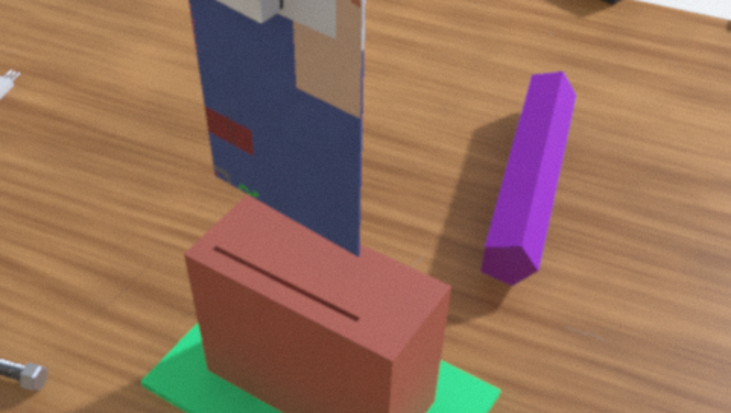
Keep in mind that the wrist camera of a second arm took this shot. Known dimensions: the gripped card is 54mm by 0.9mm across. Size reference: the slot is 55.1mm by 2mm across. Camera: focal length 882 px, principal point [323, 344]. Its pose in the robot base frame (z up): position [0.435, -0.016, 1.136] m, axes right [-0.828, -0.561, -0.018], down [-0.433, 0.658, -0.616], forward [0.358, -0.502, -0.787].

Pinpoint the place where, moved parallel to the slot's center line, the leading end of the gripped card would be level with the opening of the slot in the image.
[288, 278]
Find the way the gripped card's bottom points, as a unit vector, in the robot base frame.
[0.00, 0.00, -1.00]
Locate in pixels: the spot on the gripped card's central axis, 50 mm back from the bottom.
[273, 63]
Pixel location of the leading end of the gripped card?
[284, 214]
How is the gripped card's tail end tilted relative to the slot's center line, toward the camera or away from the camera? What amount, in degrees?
0 degrees
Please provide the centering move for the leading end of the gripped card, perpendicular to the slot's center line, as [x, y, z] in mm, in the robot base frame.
[0.4, 2.2, 0.0]
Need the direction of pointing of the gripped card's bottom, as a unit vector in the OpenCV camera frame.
[0.02, 0.62, 0.79]
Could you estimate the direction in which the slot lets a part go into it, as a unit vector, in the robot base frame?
[0.00, 0.00, -1.00]
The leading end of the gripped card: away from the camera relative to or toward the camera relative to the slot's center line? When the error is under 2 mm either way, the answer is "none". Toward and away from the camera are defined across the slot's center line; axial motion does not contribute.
none
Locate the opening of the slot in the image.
[283, 282]
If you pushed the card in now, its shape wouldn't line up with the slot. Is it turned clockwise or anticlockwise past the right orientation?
It's turned clockwise past it.
